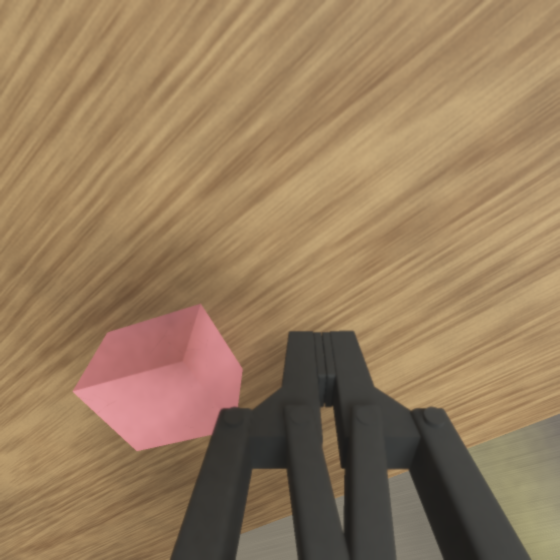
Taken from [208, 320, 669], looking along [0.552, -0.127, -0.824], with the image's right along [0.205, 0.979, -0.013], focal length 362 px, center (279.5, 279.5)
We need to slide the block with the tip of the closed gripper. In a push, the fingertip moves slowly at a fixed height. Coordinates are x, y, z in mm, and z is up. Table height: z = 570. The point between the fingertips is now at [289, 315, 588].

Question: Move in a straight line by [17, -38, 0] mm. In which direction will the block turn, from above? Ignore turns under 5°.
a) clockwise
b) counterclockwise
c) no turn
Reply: a
